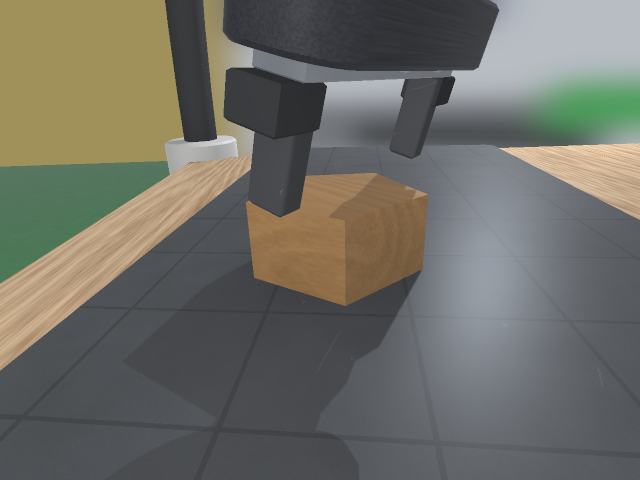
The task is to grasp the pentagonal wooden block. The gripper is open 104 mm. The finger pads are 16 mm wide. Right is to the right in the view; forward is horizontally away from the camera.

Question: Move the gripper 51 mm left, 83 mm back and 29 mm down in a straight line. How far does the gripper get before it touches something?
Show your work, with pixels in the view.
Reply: Path of the gripper's tip: (354, 174) to (204, 338)
Height above the table: 45 mm to 16 mm
After 25 mm, a finger hits the pentagonal wooden block at (388, 178).
Answer: About 25 mm
